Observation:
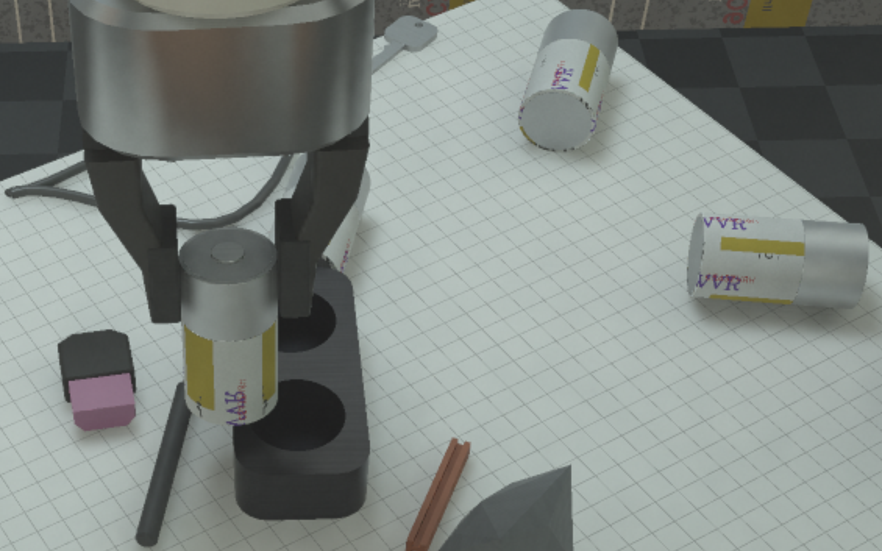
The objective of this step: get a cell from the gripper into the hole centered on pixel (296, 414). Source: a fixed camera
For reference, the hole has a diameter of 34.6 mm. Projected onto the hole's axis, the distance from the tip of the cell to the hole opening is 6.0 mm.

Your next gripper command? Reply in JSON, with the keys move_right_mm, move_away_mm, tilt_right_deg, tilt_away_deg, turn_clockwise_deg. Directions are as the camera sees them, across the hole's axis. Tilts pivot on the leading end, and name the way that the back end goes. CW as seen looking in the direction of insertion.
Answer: {"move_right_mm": 23.2, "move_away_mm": -3.3, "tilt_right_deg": 1, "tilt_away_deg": -7, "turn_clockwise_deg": 0}
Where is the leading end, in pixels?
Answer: [231, 396]
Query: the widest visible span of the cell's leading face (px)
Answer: 92 px
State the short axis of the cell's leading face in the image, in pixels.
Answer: 60 px
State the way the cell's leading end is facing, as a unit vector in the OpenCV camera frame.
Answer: [0.04, 0.75, 0.66]
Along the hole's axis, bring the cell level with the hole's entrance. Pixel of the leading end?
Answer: [231, 407]
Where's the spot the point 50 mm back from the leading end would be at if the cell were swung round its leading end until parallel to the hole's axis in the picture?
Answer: [229, 293]
